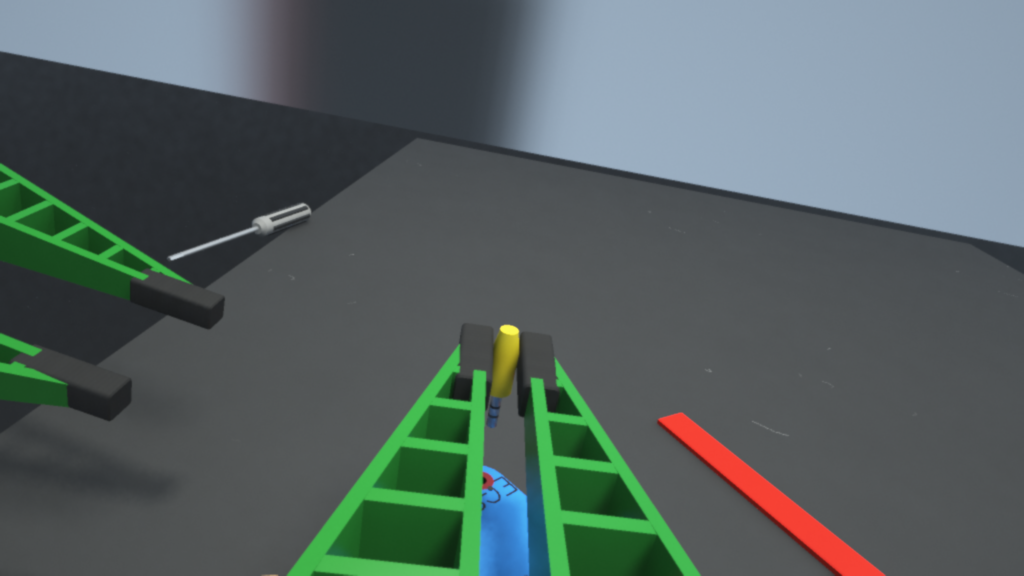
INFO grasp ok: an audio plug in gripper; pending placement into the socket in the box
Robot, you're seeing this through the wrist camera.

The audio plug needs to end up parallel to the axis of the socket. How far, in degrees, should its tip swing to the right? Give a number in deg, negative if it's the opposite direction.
0
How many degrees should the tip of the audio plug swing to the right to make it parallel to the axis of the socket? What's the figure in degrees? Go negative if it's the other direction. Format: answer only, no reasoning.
0
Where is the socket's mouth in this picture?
[480, 480]
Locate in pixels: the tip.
[491, 425]
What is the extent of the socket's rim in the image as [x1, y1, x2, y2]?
[474, 476, 486, 484]
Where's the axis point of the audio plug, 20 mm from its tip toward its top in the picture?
[501, 374]
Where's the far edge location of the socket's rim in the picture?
[481, 476]
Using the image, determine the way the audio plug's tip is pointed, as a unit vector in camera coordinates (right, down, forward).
[-0.17, 0.90, 0.40]
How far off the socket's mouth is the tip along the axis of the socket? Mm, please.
22.8 mm
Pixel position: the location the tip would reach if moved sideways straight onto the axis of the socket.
[491, 426]
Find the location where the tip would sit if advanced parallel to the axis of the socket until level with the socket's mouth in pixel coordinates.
[481, 479]
